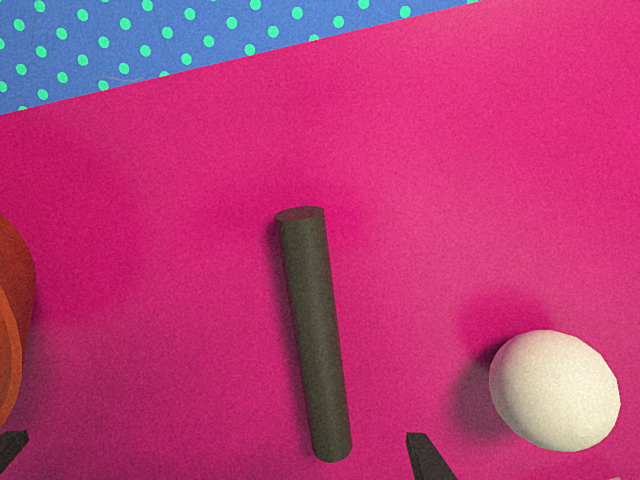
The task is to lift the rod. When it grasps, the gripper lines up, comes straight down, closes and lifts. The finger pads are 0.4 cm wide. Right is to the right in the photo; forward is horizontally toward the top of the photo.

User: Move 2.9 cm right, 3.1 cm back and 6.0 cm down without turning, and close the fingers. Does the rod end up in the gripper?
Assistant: No

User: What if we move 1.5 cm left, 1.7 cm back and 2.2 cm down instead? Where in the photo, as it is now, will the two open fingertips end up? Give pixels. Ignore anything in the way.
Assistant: [40, 423] and [347, 425]

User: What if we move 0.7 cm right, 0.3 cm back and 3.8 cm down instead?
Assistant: [118, 361] and [404, 362]

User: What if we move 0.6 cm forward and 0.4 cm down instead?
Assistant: [32, 407] and [404, 409]
